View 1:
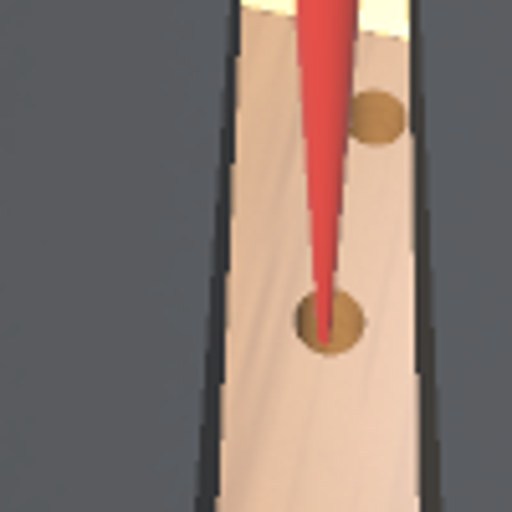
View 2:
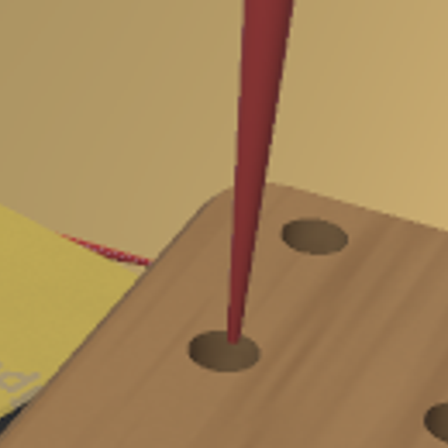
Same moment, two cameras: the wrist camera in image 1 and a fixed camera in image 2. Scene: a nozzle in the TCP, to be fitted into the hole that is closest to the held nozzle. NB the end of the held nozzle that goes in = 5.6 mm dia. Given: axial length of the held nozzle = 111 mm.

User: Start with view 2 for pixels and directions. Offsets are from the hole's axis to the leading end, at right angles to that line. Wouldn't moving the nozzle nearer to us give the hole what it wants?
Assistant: Yes

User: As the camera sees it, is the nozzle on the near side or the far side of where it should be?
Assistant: the far side

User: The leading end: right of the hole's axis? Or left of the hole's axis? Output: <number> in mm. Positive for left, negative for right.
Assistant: -1

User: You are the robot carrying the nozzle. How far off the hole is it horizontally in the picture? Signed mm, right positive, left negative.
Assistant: +1 mm
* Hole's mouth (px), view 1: (329, 321)
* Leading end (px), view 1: (324, 338)
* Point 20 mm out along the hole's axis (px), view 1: (331, 176)
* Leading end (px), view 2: (233, 340)
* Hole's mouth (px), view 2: (223, 351)
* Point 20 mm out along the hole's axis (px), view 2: (244, 142)
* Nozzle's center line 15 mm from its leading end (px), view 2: (249, 185)
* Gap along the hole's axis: 0 mm
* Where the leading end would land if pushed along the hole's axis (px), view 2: (233, 341)
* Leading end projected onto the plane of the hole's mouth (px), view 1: (324, 339)
